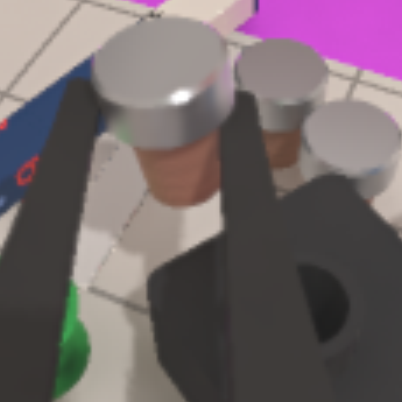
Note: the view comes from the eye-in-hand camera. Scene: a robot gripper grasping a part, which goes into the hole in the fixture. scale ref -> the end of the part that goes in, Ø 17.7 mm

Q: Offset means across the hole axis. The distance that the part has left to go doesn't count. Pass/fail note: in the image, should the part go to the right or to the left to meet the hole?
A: To the right
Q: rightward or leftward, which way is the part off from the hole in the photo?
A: leftward
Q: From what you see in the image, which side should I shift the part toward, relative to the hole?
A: The right
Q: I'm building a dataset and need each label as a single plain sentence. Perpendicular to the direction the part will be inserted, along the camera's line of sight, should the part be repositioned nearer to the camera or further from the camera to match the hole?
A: It should be repositioned nearer to the camera.
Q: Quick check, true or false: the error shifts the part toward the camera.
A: False
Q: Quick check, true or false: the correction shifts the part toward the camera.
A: True
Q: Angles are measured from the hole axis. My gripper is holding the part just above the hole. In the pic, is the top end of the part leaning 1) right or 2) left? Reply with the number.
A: 2
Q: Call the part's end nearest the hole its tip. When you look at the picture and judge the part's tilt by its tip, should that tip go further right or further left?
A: The tip should go further left.
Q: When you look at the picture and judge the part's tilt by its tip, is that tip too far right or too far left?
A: The tip is too far right.
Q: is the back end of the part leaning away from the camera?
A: yes
